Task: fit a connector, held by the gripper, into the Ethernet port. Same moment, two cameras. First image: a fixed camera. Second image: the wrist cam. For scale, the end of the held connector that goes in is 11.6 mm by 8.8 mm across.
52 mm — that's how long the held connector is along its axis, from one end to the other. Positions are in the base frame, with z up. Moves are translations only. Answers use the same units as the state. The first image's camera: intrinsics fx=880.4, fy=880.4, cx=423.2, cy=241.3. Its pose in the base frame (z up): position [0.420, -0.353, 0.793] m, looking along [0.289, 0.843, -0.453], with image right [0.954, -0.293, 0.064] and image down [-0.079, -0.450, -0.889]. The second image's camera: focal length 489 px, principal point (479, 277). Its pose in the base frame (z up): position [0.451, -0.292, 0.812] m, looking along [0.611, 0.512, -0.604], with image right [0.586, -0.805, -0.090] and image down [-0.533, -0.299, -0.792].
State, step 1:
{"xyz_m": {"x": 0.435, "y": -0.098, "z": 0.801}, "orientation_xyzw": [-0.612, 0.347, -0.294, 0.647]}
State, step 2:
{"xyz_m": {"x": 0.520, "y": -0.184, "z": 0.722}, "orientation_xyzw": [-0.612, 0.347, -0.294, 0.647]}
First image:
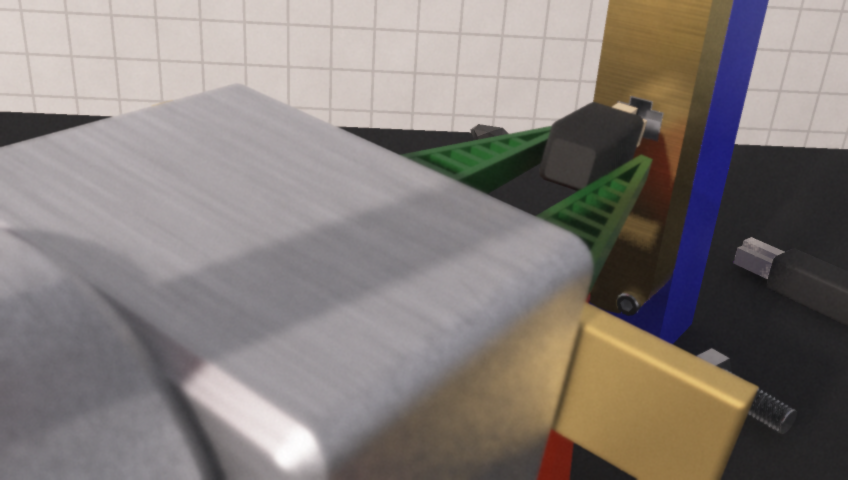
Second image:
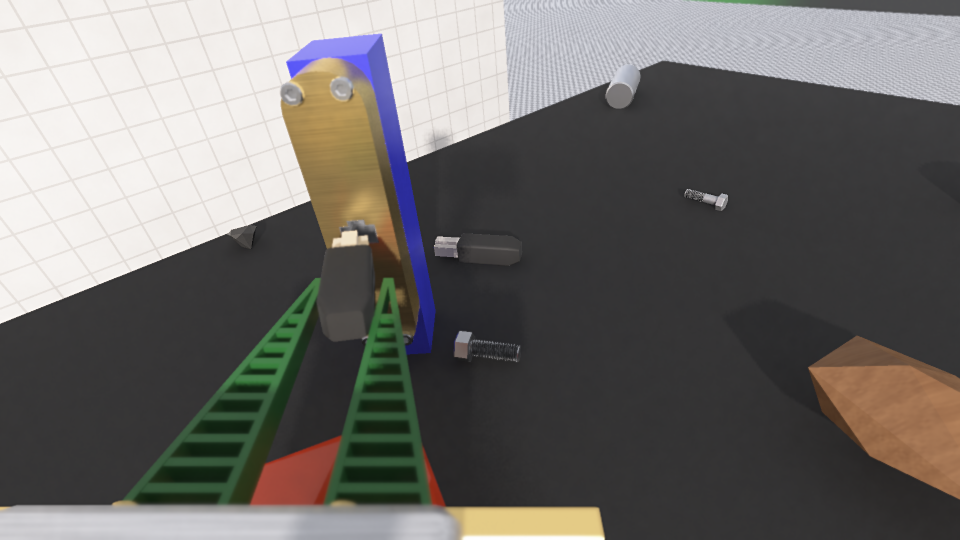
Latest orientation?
[-0.612, 0.347, -0.294, 0.647]
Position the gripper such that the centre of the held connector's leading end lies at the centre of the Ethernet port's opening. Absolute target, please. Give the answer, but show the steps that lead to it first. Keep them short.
Now at {"x": 0.520, "y": -0.184, "z": 0.722}
Move by {"x": 0.006, "y": 0.003, "z": 0.000}
x: 0.520 + 0.006 = 0.526
y: -0.184 + 0.003 = -0.181
z: 0.722 + 0.000 = 0.722
=> {"x": 0.526, "y": -0.181, "z": 0.722}
